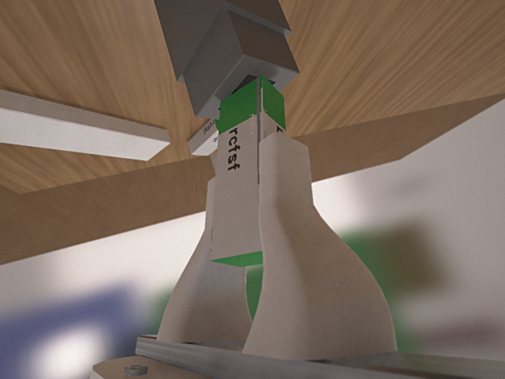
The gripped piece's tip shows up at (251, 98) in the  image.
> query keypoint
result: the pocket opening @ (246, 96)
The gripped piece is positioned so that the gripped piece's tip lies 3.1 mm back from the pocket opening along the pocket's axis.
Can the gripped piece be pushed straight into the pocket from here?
Not yet. Tilt the gripped piece's back end 15° to the right and 15° further from the camera, pivoting on its tip. Roll it 14° anticlockwise, as seen from its back end. Shift the gripped piece 1.5 mm to the left and 2.2 mm further from the camera. Then slide it straight in.
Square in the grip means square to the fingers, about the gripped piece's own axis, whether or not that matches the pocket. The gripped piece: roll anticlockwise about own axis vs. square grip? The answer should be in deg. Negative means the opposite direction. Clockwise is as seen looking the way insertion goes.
-14
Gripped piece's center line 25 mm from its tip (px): (251, 162)
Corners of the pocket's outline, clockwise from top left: (248, 74), (276, 81), (244, 113), (217, 109)
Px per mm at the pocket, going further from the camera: 1.6
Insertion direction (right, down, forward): [-0.30, -0.92, 0.24]
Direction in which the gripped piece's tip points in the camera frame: [0.00, -0.90, 0.43]
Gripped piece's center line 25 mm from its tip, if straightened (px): (275, 165)
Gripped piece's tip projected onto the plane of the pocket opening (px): (249, 91)
